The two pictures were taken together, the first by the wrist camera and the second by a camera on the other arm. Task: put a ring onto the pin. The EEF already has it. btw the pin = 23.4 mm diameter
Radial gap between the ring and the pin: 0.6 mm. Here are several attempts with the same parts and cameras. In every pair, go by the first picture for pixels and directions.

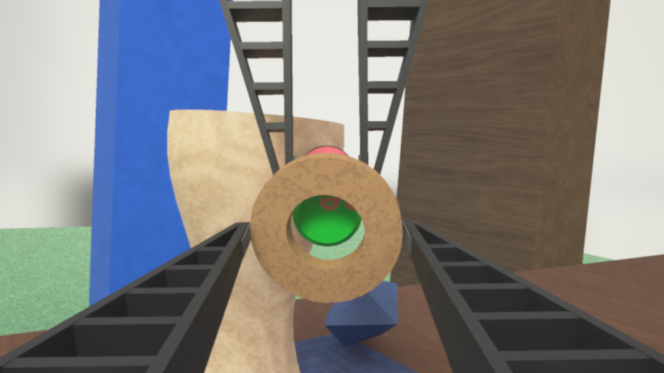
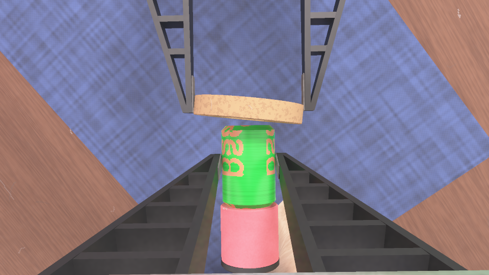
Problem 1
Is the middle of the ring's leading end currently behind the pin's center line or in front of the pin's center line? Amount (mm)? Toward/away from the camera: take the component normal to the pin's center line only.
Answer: 2 mm behind
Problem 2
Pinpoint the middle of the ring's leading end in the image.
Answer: [327, 224]
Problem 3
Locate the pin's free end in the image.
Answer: [327, 215]
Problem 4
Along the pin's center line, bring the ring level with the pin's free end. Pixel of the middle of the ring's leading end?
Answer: [327, 221]
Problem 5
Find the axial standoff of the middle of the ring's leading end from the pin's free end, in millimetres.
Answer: 3

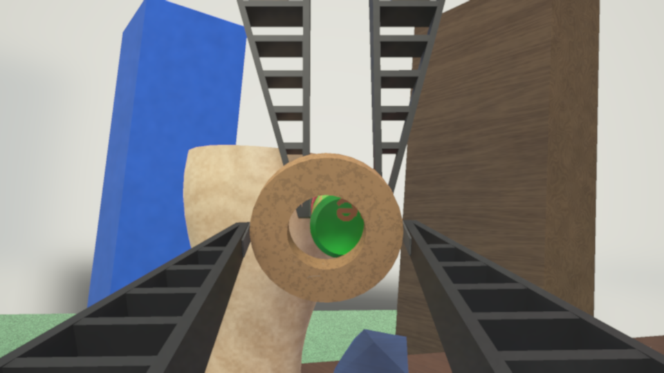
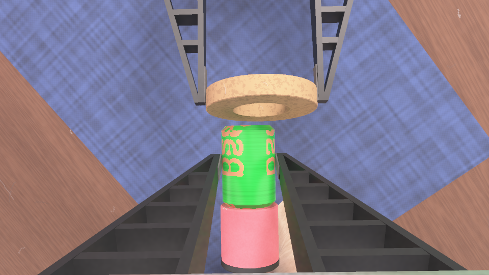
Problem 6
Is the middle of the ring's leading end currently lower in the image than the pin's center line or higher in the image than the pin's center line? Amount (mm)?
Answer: 2 mm higher
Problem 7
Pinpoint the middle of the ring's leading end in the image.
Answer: [326, 224]
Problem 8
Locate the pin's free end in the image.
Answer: [343, 226]
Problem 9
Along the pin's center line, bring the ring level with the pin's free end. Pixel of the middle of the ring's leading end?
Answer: [326, 221]
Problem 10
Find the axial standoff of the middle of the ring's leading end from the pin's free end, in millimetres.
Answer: 6

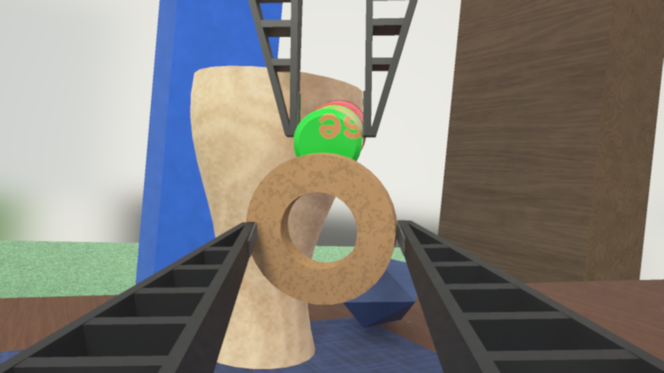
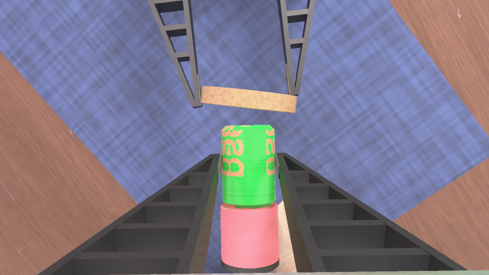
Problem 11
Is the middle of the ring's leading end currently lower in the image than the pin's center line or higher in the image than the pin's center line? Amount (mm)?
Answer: 26 mm lower
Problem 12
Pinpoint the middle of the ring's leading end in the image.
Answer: [323, 225]
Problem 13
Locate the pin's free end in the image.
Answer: [326, 144]
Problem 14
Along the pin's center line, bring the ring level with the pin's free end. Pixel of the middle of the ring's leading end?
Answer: [326, 218]
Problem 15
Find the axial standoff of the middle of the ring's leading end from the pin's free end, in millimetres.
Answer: 9

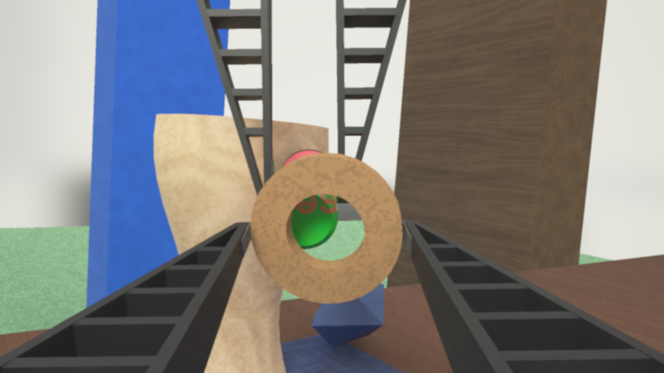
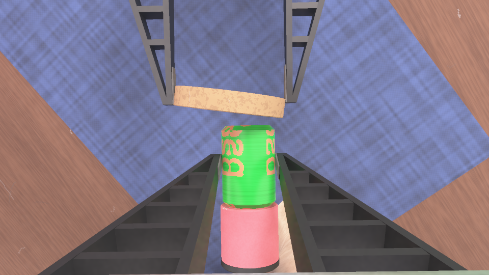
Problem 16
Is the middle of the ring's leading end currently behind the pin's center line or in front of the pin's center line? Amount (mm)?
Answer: 1 mm in front
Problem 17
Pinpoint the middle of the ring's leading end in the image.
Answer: [328, 225]
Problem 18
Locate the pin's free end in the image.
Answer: [303, 219]
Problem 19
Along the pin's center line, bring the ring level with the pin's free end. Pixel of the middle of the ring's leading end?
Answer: [328, 218]
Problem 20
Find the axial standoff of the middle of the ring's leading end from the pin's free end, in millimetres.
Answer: 6

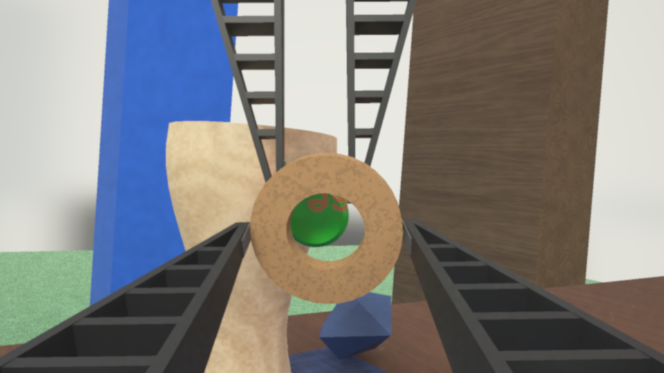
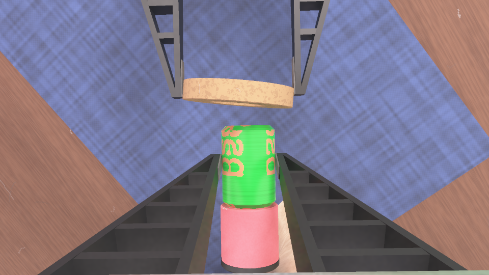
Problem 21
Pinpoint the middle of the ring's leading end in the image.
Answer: [327, 225]
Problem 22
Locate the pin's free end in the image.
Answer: [315, 217]
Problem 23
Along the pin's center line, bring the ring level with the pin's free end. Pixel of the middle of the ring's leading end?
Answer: [327, 217]
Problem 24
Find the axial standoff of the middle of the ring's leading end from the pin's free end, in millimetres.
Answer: 10
